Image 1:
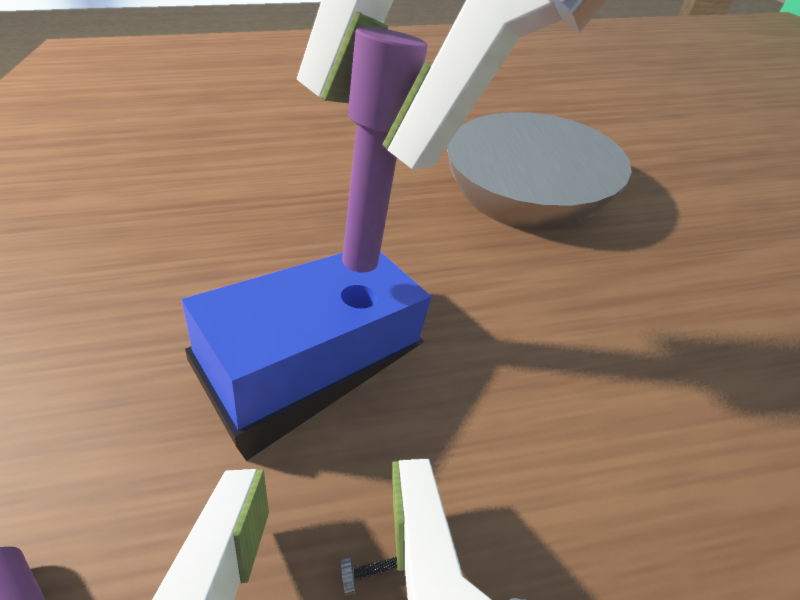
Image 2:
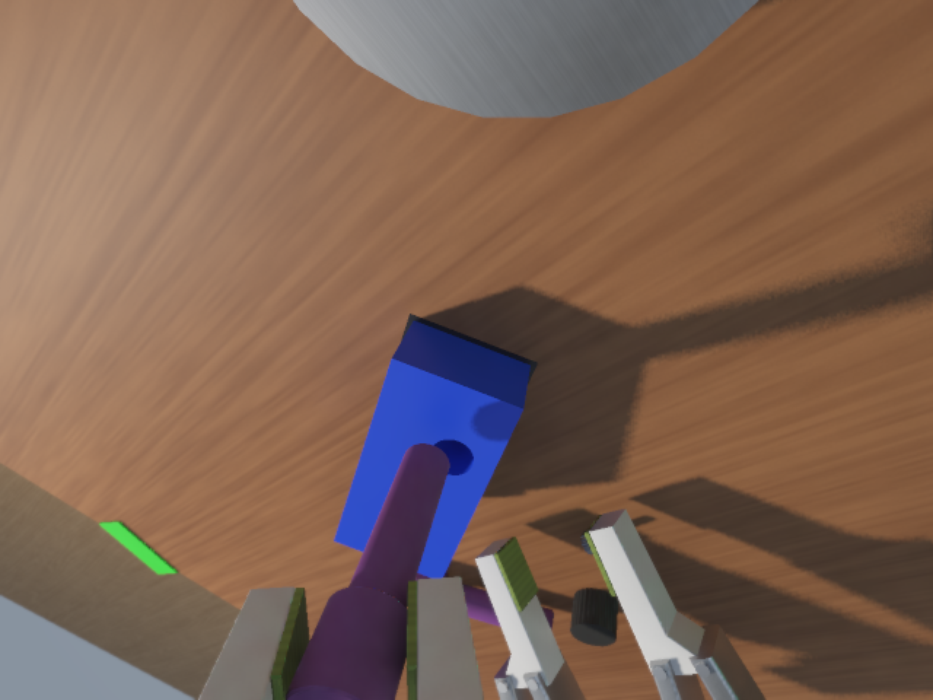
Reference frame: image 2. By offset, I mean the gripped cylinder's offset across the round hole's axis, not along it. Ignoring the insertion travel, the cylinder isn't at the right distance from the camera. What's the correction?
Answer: Move it farther from the camera.
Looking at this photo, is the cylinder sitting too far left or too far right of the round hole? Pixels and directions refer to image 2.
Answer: It's sitting too far left.
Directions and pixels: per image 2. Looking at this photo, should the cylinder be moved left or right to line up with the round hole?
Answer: It should be moved right.
